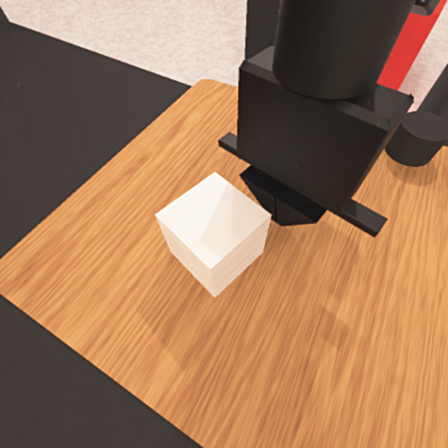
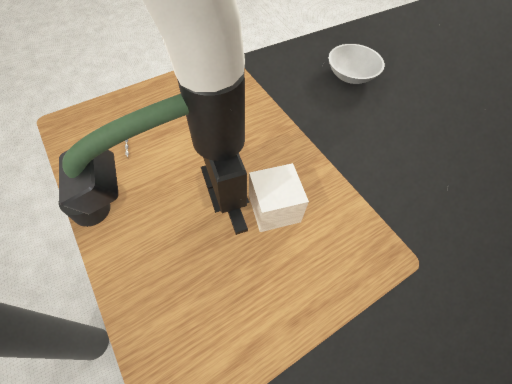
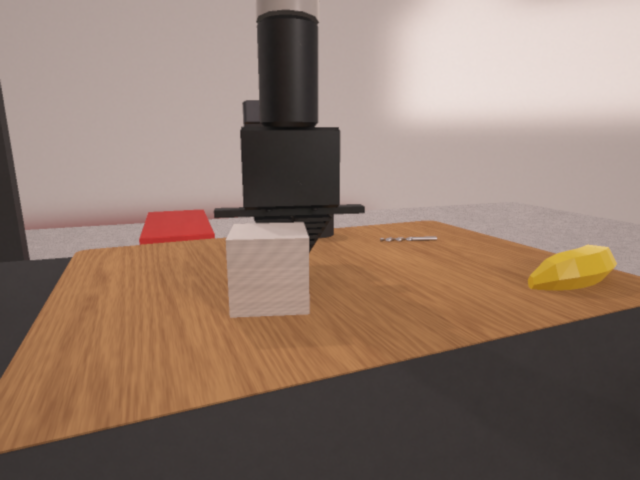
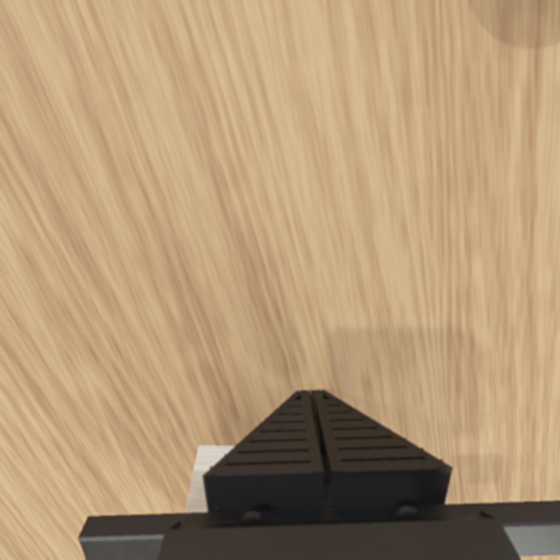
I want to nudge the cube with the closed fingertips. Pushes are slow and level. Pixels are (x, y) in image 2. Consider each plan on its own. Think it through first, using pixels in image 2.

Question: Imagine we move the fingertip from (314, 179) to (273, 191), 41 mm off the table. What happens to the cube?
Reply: Center of mass: (276, 198)
The line of the push goes through the center of mass.
That leaves almost no lever to turn it.
Answer: It slides along with almost no turn.

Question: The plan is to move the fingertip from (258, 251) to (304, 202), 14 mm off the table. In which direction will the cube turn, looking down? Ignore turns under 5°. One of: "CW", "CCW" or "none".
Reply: Center of mass: (276, 198)
Looking along the push, its line passes 24 mm right of the center of mass.
Pushing on the right turns it counterclockwise.
Answer: CCW
